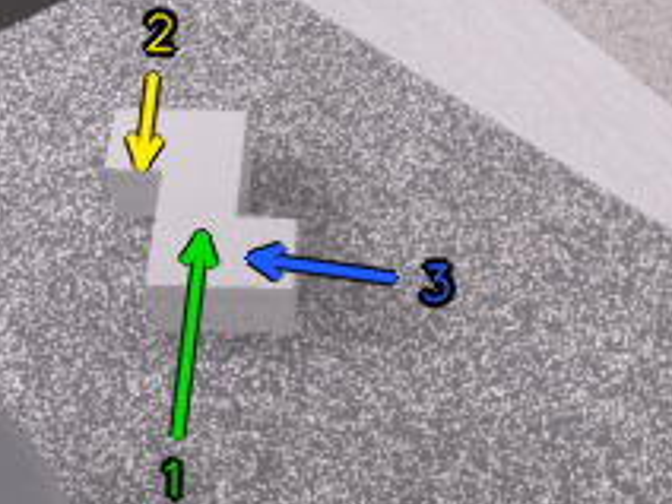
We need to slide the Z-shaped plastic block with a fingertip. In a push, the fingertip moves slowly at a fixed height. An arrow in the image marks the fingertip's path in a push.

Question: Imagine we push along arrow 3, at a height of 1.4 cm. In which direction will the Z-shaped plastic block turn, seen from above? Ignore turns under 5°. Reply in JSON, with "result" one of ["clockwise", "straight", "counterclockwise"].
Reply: {"result": "clockwise"}
